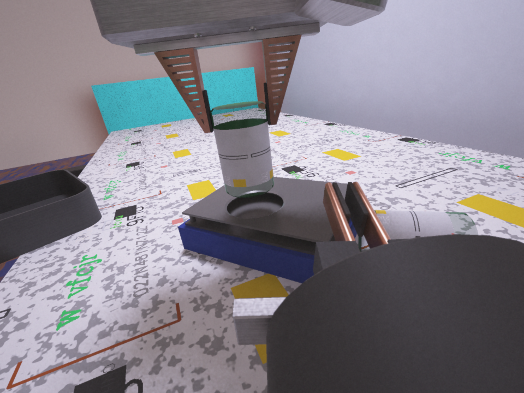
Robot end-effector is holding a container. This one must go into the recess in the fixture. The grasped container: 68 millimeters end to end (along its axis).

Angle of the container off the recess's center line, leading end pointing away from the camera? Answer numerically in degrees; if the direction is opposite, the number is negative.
0

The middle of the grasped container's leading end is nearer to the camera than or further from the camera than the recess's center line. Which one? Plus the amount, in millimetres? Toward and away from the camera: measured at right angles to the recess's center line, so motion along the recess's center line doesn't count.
0.7 mm nearer
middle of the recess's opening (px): (254,202)
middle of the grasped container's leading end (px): (250,188)
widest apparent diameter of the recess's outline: 57 px
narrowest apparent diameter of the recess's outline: 25 px
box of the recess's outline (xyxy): [226, 191, 283, 217]
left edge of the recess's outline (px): (226,207)
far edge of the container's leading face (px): (249,180)
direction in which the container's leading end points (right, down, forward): [0.11, 0.89, 0.43]
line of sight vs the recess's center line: 64 degrees
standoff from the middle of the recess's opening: 15.1 mm
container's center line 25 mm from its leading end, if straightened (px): (246,160)
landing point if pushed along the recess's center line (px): (252,203)
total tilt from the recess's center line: 0 degrees
